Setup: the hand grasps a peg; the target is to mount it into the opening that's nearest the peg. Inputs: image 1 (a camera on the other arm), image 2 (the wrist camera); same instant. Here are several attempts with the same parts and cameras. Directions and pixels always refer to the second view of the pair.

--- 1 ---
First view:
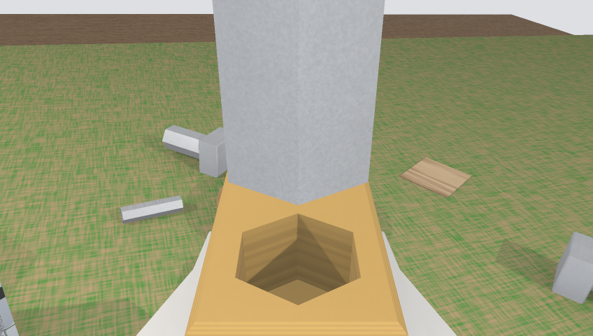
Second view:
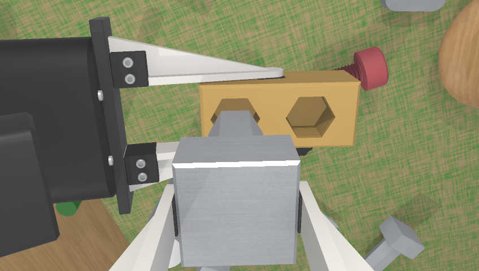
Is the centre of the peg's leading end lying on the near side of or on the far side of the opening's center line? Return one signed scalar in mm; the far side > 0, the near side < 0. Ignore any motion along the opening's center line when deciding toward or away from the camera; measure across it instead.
0.0
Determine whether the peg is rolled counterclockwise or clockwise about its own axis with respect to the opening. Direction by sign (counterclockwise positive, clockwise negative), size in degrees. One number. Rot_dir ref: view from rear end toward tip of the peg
0
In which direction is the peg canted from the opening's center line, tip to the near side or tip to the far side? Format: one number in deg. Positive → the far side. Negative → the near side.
0

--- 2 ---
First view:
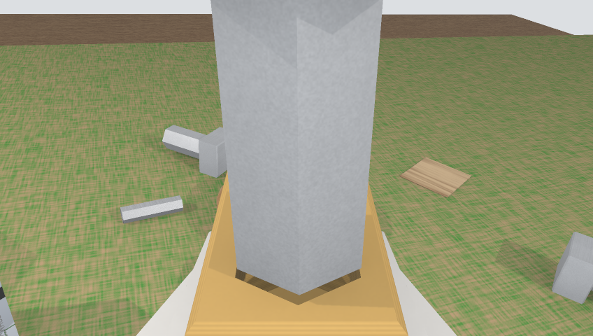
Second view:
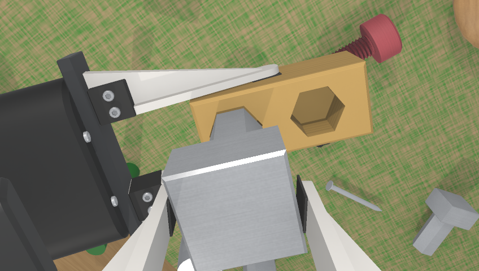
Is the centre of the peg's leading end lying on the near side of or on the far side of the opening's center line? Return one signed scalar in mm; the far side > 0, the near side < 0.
+0.2
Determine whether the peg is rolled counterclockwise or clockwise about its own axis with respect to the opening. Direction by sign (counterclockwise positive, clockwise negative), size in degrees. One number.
0
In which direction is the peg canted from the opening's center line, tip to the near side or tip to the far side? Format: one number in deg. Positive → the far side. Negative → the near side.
+1

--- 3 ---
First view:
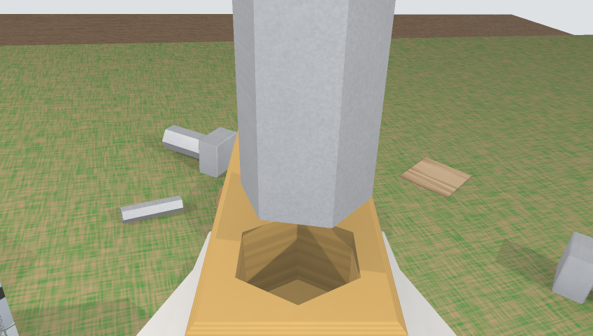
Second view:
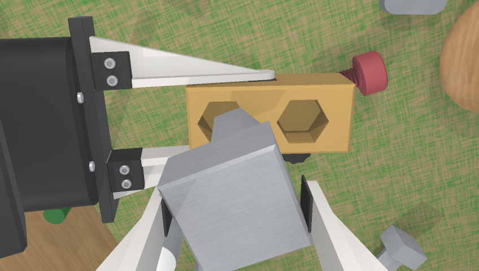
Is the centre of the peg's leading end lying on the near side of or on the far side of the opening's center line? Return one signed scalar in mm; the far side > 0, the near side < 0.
+0.9
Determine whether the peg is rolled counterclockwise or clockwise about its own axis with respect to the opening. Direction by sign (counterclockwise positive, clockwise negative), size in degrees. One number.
+20
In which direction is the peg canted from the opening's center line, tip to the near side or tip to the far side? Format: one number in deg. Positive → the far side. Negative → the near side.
-1
